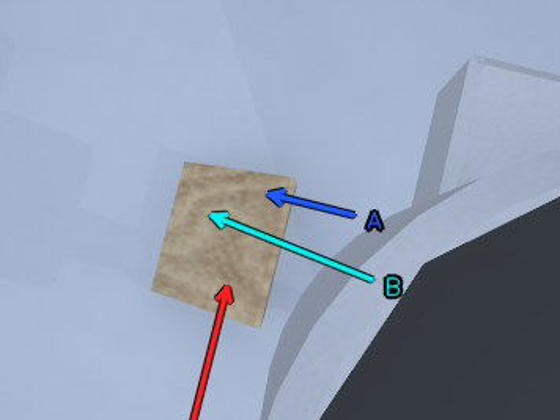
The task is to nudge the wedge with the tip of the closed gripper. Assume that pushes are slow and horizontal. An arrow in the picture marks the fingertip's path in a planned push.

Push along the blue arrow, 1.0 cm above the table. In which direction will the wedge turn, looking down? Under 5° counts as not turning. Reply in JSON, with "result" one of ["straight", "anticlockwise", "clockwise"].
{"result": "anticlockwise"}
